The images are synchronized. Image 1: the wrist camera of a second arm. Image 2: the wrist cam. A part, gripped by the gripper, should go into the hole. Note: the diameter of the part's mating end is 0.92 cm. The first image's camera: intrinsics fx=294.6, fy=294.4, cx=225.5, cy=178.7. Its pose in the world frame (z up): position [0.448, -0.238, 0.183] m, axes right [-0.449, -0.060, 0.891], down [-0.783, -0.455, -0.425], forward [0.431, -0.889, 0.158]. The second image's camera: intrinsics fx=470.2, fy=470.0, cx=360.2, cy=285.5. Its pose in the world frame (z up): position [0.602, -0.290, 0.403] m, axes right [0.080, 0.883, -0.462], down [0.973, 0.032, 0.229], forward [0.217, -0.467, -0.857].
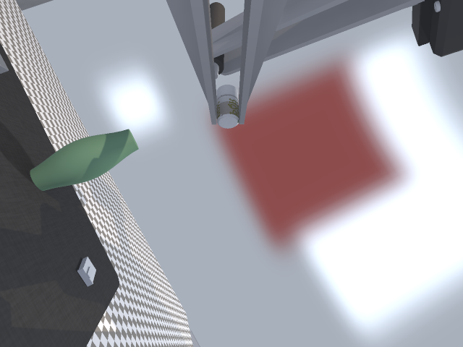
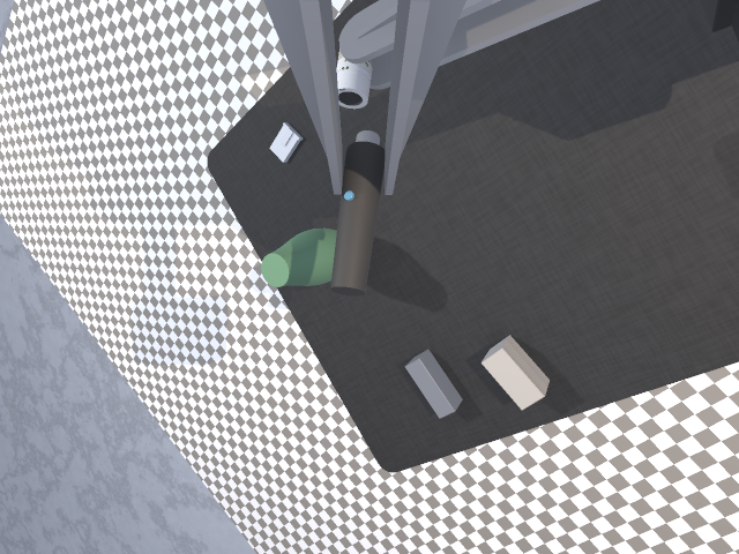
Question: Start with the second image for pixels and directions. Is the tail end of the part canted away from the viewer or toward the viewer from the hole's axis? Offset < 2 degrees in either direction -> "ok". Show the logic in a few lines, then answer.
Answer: Leading end at [368, 136]
50 mm back along its center line: [352, 259]
If it were straight, that would be at [351, 261]
The difference has a component of 2.4 px toward the viewer
At about 0.61 px/mm, that's 2.4 / 0.61 = 3.9 mm
Its tail end leans asin(3.9 / 50) = 4° that way, so its leading end points away from the viewer
Final answer: Toward
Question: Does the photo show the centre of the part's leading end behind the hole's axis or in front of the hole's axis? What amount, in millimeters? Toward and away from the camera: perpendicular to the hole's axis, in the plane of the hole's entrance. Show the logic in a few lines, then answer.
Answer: The second image: leading end at [368, 136], hole at [350, 98]
The first image: leading end at [211, 75], hole at [227, 92]
Let g be the gap along the axis, d the offset away from the second image's camera, and s the offset to the right in the second image
s ≈ 8.8 mm
In the second image it looks 12.4 mm out along the axis: 0.86 g + 0.52 d - 0.01 s = 12.4
In the first image it looks -9.8 mm across the axis (right is positive): -0.84 d - 0.55 s = -9.8
Solving: g = 11.0 mm, d = 5.9 mm
Final answer: 5.9 mm behind
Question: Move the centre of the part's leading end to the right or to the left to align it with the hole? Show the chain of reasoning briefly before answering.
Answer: Leading end at [368, 136], hole at [350, 98]
Gap along the axis ≈ 11.1 mm
Pushed straight in, it lands at [371, 110]
Its miss has a component of 23.0 px to the right
Scale that way ≈ 2.6 px/mm
Offset = 23.0 / 2.6 = 8.8 mm
Final answer: Left
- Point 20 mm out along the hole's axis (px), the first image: [226, 69]
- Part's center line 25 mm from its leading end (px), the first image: [213, 47]
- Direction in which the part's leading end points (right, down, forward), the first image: [-0.04, 0.91, -0.42]
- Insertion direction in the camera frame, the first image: [0.02, 0.89, -0.46]
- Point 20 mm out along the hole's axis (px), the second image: [343, 147]
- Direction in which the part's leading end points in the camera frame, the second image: [0.12, -0.96, 0.25]
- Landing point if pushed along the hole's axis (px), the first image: [211, 88]
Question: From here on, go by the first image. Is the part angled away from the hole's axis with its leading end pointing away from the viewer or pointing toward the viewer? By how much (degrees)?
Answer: 3 degrees away
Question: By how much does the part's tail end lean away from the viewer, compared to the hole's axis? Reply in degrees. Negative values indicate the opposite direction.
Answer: -3
